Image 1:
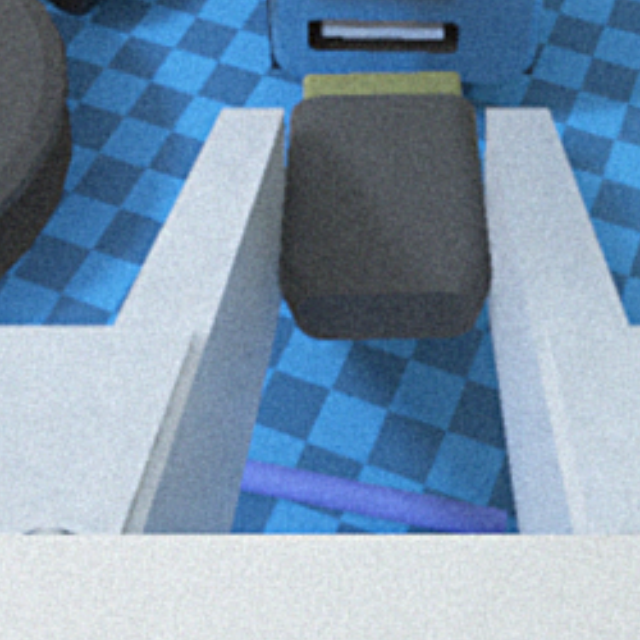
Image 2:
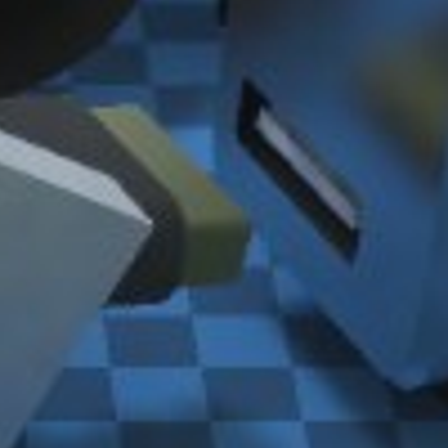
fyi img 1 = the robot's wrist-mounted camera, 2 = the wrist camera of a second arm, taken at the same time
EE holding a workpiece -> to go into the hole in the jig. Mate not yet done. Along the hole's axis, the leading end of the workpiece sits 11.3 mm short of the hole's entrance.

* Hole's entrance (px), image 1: (383, 36)
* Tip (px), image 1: (382, 89)
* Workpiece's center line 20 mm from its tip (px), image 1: (383, 178)
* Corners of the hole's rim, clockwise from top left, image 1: (306, 18), (460, 22), (457, 53), (307, 50)
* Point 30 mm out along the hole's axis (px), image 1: (380, 188)
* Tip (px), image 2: (185, 193)
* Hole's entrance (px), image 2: (297, 169)
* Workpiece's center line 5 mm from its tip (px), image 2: (137, 196)
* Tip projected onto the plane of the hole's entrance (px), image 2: (297, 169)
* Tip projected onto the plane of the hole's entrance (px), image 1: (383, 36)
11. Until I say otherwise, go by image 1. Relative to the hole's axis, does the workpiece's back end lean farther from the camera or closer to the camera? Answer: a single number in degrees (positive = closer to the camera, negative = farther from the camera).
9.7
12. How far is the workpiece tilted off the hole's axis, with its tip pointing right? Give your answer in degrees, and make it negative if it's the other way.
-1.3
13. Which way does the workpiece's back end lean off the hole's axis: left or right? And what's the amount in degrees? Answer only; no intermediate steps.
1.3° right
